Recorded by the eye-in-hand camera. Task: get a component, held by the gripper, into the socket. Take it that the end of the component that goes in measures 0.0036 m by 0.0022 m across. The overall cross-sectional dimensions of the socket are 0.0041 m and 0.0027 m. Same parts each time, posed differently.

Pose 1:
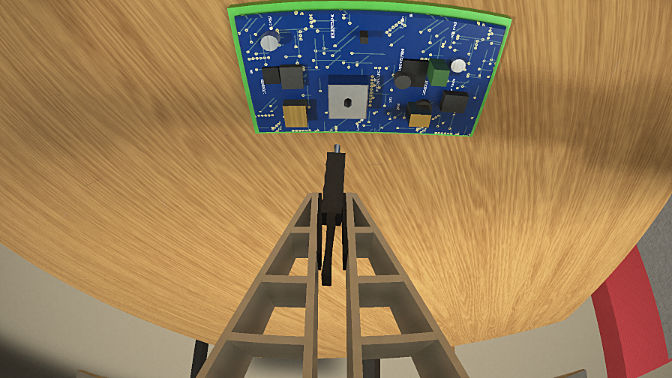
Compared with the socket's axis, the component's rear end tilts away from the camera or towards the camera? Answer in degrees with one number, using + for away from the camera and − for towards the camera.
0
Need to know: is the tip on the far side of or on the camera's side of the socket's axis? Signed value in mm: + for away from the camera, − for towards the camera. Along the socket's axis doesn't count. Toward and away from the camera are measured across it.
8.7
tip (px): (337, 147)

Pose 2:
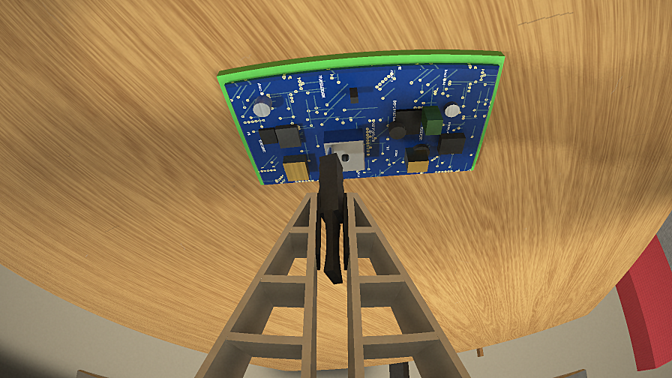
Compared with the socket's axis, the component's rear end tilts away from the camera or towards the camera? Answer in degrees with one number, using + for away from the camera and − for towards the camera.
-3
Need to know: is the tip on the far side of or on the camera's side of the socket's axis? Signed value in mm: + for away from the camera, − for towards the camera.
-5.1
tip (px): (330, 150)

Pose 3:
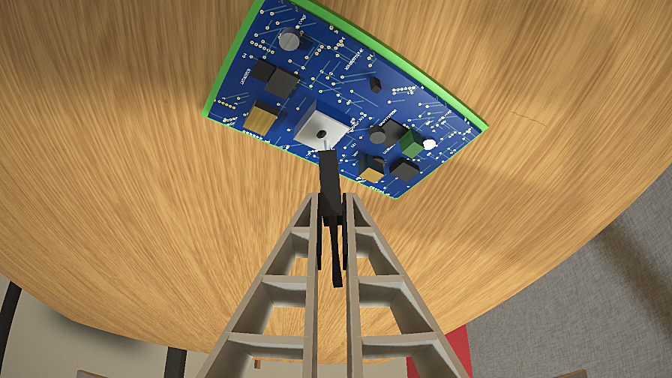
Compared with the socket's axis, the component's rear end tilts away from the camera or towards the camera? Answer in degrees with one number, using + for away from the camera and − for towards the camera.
7
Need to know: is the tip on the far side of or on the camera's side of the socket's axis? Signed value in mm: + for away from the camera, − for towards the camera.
1.2
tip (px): (326, 143)

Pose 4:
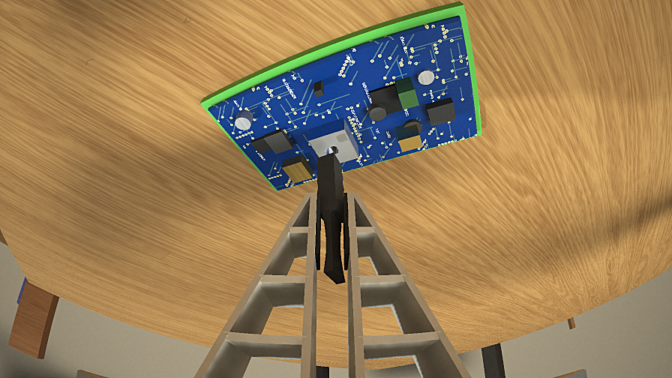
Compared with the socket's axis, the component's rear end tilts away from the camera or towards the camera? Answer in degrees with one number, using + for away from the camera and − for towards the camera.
-3
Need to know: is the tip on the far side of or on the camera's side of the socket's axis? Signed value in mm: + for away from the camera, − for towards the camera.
-4.0
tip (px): (329, 150)

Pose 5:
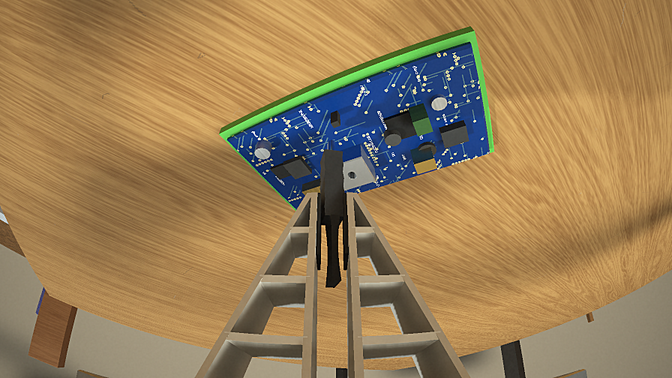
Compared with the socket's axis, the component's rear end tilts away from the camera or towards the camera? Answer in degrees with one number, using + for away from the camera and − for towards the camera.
7
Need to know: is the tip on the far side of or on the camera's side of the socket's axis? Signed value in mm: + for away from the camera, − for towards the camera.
-17.2
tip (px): (331, 143)

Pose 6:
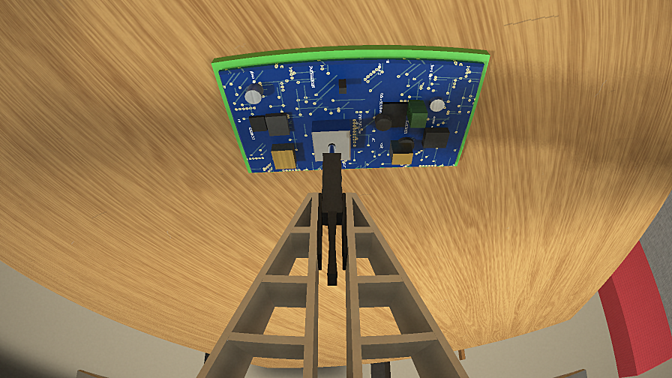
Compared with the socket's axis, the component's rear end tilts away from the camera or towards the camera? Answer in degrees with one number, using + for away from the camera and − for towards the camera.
0
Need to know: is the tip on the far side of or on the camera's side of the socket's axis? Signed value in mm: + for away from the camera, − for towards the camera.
-6.0
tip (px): (331, 148)

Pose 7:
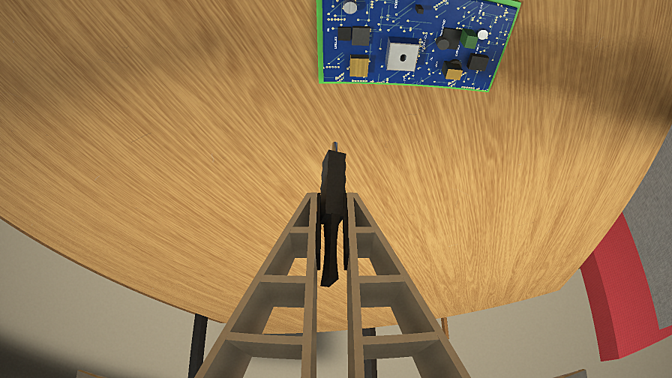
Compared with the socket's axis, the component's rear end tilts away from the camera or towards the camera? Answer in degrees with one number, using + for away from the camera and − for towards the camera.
0
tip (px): (334, 145)

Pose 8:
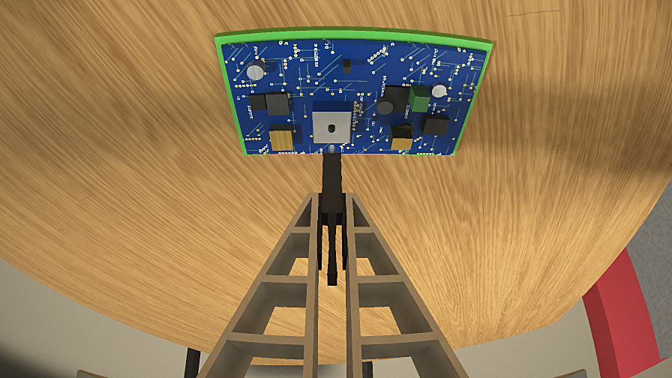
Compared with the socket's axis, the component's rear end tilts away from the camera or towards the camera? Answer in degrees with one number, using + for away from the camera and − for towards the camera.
0
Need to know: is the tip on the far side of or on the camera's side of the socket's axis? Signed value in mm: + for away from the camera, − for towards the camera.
0.0
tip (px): (331, 148)
